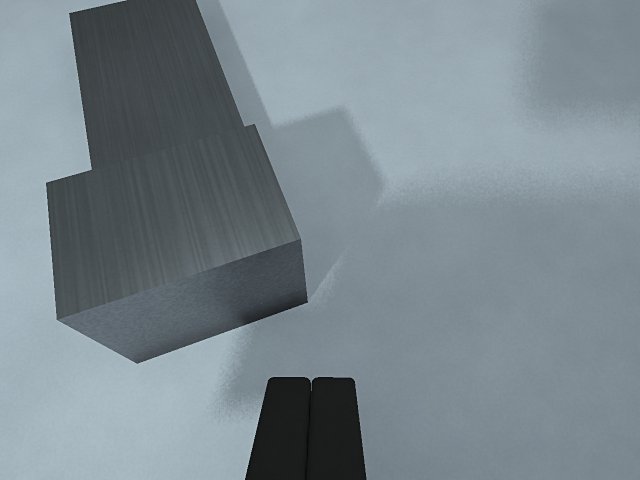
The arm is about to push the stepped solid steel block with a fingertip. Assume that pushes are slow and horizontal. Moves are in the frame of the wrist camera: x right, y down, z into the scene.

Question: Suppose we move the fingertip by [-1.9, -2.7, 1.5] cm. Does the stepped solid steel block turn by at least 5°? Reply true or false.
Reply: false

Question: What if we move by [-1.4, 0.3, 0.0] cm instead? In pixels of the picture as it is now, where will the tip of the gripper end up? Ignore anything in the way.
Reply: [255, 408]
